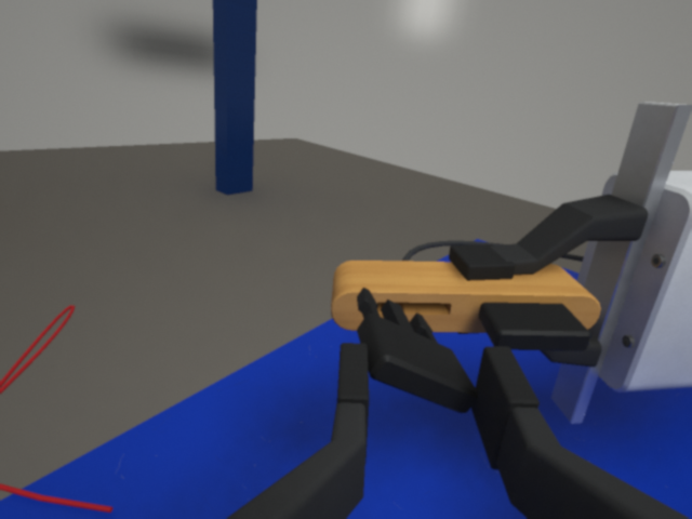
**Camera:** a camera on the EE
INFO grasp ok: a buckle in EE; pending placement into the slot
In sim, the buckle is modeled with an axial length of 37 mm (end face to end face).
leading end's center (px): [390, 306]
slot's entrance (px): [413, 308]
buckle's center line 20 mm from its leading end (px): [408, 345]
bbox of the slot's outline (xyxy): [376, 301, 451, 314]
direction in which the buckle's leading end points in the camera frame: [-0.15, -0.44, 0.89]
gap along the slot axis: 0.0129 m
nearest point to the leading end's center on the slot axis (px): [419, 329]
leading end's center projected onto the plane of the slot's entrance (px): [386, 287]
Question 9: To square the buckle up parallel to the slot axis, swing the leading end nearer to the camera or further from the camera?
further
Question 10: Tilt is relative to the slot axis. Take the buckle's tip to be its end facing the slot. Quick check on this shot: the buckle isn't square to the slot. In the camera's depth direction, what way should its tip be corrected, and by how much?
Away from the camera, 3°
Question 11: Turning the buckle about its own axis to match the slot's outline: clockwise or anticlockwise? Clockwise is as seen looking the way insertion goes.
anticlockwise
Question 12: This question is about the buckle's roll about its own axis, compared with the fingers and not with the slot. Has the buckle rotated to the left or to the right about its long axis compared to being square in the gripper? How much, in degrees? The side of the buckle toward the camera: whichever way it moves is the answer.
30 degrees right
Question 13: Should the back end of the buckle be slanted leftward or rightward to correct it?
It should be slanted leftward.
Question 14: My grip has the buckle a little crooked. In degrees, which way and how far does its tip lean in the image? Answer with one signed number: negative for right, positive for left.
8°
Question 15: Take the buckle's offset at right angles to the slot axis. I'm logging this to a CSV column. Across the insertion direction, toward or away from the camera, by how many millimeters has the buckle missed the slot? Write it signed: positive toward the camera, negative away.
10.3
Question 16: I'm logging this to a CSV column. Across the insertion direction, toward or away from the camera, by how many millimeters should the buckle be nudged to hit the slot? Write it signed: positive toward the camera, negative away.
-10.3
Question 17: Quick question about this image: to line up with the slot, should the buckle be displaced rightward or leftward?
It should be displaced rightward.
